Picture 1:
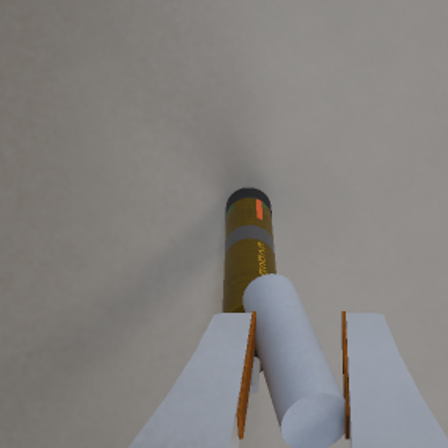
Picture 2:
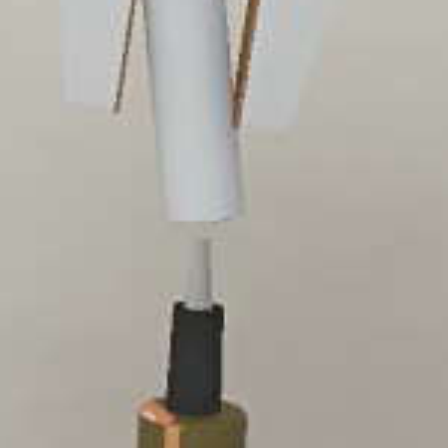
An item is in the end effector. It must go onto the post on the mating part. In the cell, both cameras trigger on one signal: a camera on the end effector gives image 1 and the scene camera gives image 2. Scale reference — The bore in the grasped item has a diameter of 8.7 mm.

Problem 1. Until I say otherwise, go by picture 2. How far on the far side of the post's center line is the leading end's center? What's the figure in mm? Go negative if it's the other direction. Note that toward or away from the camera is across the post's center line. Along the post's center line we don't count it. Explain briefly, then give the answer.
Picture 2: leading end at [203, 213], post at [201, 237]
Picture 1: leading end at [269, 297], post at [253, 389]
Let g be the gap along the axis, d the offset away from picture 2's camera, and s the offset to the right in picture 2
s ≈ 0.1 mm
In picture 2 it looks 3.3 mm out along the axis: 0.98 g + 0.22 d = 3.3
In picture 1 it looks -18.0 mm out along the axis: 0.64 g + 0.76 d - 0.09 s = -18.0
Solving: g = 10.7 mm, d = -32.7 mm
Answer: -32.7
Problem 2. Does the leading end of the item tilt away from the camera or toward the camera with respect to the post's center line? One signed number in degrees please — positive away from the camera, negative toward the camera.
4
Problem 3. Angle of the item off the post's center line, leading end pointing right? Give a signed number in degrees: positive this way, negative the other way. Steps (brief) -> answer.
Leading end at [203, 213]
20 mm back along its center line: [190, 70]
If it were straight, that would be at [211, 67]
The difference has a component of 20.6 px left
At about 7.49 px/mm, that's 20.6 / 7.49 = 2.8 mm
Its rear end leans asin(2.8 / 20) = 8° that way, so its leading end points right
Answer: 8
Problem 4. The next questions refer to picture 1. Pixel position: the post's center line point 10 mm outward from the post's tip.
[253, 419]
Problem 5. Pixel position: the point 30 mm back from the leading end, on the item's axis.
[302, 386]
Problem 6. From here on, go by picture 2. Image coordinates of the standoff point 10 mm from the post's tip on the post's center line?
[205, 169]
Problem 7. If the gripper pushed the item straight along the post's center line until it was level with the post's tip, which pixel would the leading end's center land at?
[199, 290]
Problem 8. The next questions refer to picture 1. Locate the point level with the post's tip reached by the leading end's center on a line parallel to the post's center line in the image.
[267, 270]
